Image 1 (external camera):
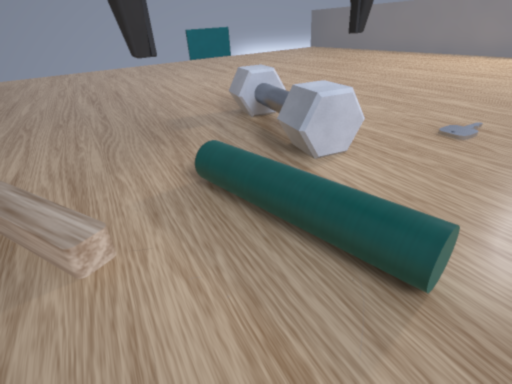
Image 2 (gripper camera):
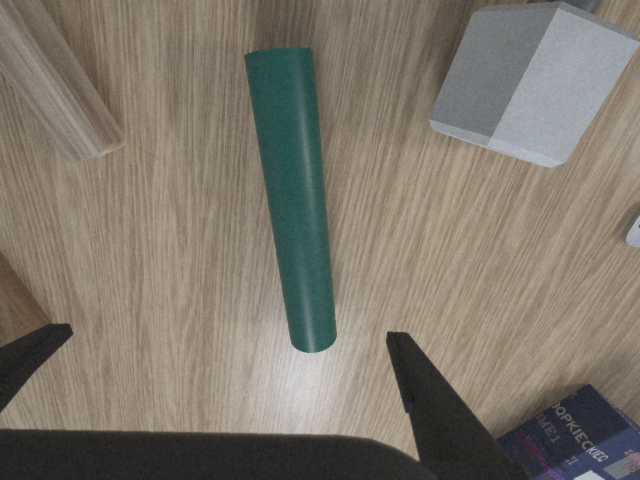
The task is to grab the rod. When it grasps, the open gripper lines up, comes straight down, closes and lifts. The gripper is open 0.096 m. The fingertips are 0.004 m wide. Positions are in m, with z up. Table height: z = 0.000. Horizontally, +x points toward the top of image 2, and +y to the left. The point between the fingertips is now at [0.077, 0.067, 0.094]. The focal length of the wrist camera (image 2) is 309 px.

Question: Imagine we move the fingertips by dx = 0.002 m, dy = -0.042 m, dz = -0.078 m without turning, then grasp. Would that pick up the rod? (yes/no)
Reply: yes
